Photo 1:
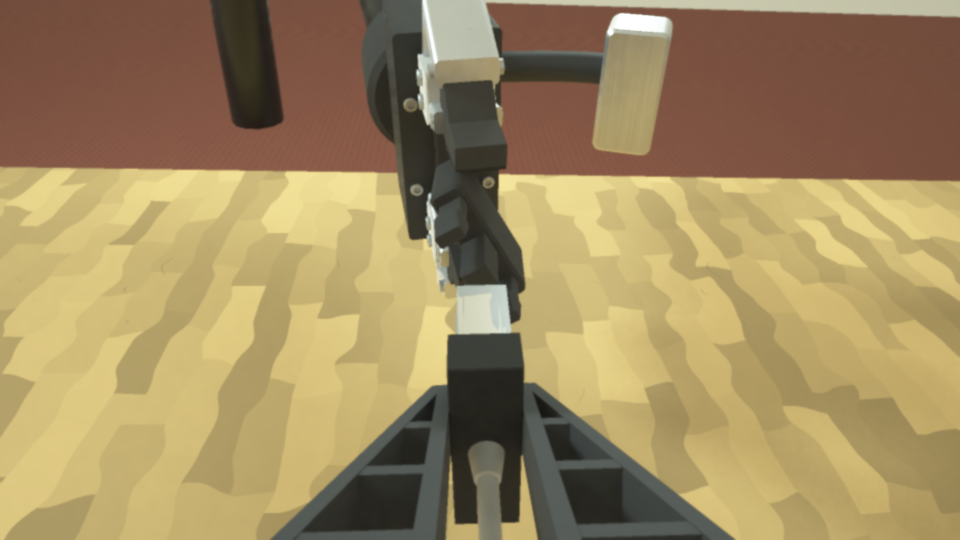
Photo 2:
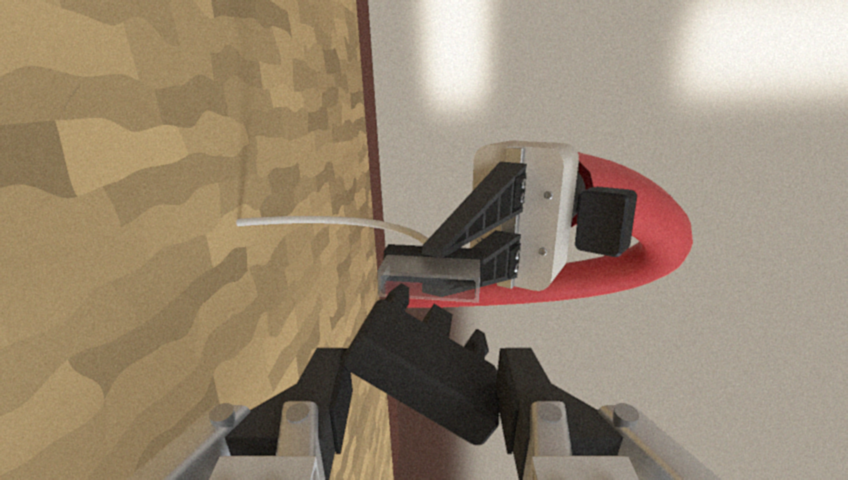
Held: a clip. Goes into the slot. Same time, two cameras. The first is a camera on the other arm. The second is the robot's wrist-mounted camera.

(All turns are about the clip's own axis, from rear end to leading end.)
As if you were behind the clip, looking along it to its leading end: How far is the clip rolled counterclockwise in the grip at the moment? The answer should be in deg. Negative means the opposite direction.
-30
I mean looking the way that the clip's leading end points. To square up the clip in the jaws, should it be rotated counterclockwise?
yes
